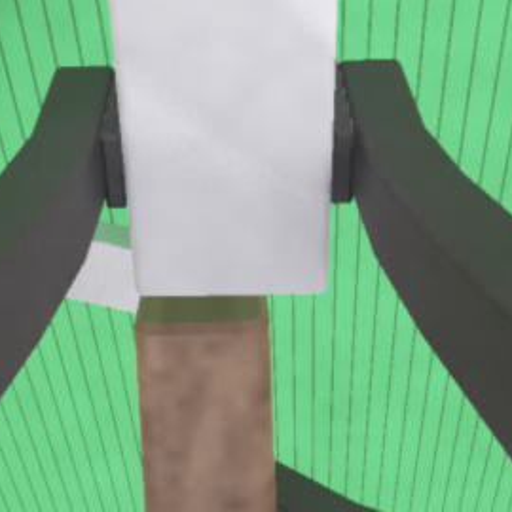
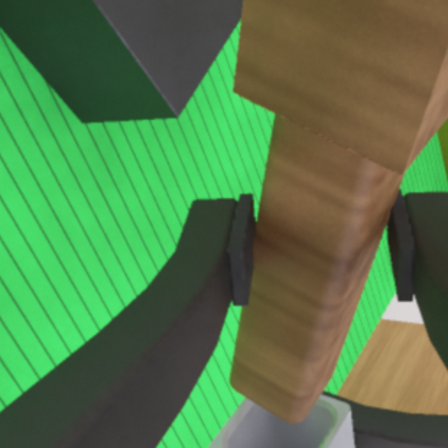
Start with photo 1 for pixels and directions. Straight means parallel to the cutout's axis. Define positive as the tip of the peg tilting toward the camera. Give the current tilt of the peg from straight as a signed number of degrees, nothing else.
-19
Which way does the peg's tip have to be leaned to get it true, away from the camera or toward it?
Toward
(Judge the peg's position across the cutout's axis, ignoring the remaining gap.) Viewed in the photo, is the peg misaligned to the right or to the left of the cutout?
Left
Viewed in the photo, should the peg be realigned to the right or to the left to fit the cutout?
Right
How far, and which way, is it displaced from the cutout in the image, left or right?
4.1 mm left
